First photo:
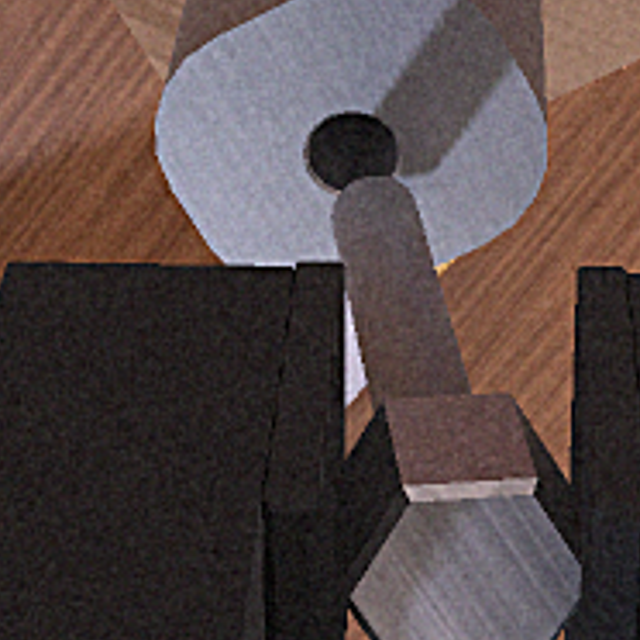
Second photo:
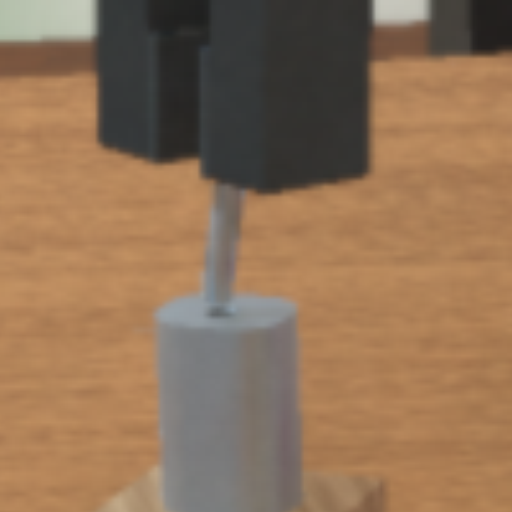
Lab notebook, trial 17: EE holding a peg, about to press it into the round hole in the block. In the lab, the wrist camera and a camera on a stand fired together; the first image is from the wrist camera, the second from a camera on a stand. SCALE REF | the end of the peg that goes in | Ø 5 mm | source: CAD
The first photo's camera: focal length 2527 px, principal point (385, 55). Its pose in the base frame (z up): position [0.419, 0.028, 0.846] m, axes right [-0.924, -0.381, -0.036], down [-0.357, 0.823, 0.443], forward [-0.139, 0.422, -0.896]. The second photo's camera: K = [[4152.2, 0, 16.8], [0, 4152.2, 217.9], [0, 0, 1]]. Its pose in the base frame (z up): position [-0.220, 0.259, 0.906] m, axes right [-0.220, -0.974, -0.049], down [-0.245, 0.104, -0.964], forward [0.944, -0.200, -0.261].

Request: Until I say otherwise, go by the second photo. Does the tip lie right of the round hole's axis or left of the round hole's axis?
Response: Left
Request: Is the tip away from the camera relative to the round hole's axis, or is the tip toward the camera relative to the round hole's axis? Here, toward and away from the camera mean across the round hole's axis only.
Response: Toward
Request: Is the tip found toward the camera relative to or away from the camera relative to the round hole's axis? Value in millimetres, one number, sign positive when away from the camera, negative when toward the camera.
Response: -2.4
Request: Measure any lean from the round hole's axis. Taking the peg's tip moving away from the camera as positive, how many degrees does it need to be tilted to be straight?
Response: -5°
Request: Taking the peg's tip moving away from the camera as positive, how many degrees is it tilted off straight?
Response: 5°
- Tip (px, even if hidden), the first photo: (373, 212)
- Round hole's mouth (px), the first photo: (353, 155)
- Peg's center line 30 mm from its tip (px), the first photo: (445, 492)
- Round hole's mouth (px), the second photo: (222, 312)
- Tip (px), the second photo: (216, 299)
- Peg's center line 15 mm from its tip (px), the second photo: (226, 211)
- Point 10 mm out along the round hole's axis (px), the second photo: (220, 252)
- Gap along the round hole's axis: 2.8 mm
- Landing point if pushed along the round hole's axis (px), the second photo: (216, 316)
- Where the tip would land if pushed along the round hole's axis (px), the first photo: (375, 188)
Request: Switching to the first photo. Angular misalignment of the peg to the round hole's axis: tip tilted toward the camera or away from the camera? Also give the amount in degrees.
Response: Away, 5 degrees
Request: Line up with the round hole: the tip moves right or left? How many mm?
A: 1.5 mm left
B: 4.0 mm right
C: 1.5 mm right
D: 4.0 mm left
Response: A
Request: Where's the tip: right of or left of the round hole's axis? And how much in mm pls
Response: Right, 1.5 mm
